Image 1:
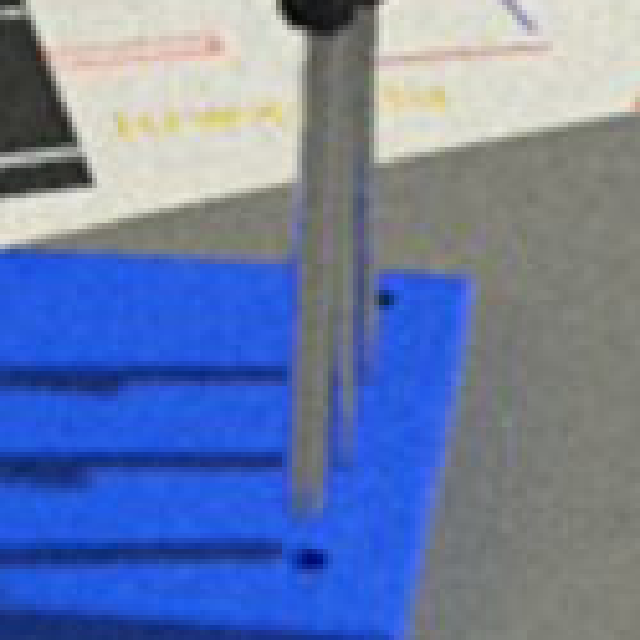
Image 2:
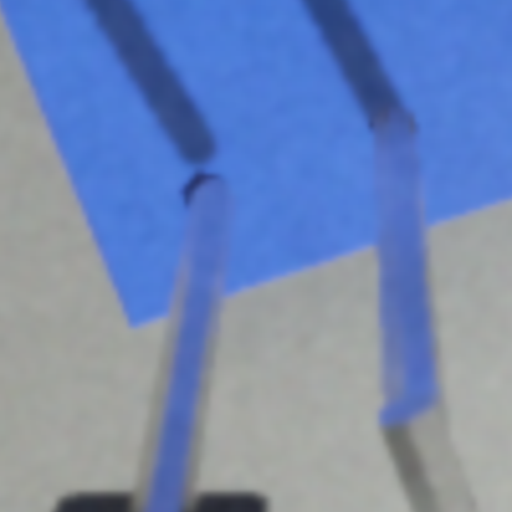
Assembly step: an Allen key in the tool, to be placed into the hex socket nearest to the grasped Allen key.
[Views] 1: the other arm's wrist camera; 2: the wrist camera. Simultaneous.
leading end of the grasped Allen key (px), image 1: (301, 511)
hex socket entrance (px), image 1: (307, 558)
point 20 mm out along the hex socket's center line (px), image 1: (306, 375)
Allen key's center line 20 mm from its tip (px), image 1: (309, 327)
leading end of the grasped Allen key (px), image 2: (214, 197)
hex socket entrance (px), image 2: (205, 194)
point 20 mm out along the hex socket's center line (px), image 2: (187, 276)
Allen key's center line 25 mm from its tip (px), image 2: (193, 321)
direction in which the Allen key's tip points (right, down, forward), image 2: [-0.01, -0.28, 0.96]
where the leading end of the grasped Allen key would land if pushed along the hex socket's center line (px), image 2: (217, 181)
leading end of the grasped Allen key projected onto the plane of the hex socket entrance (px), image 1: (302, 549)

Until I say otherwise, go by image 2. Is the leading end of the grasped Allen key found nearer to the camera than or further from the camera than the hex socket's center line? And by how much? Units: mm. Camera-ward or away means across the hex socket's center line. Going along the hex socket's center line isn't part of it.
nearer, 1.4 mm

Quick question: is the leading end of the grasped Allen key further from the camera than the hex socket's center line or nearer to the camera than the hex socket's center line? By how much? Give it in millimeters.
nearer, 1.4 mm

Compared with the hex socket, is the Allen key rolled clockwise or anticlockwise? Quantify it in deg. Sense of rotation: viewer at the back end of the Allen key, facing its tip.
Can't tell exactly from this view: probably between 28 degrees clockwise and 1 degree anticlockwise. I'd look again from closer, or from another side.

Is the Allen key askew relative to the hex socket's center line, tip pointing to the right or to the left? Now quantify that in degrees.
left, 1 degree

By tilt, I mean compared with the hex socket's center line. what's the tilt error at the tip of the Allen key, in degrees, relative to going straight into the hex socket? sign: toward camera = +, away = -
+3°

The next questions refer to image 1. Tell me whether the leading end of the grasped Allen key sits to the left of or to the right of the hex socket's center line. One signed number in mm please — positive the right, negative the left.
-0.5
